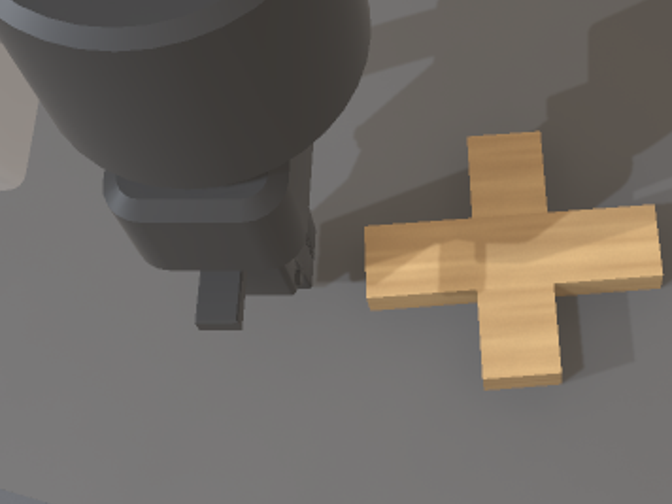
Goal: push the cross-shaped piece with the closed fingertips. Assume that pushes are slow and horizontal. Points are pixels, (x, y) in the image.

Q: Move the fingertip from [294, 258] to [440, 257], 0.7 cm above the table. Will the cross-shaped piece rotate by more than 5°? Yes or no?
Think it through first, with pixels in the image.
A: In the image, it goes mostly right.
The center of mass is at [512, 257].
The push's line passes through the center of mass.
Pushing right, through the center of mass, slides it with almost no turn.
Answer: No
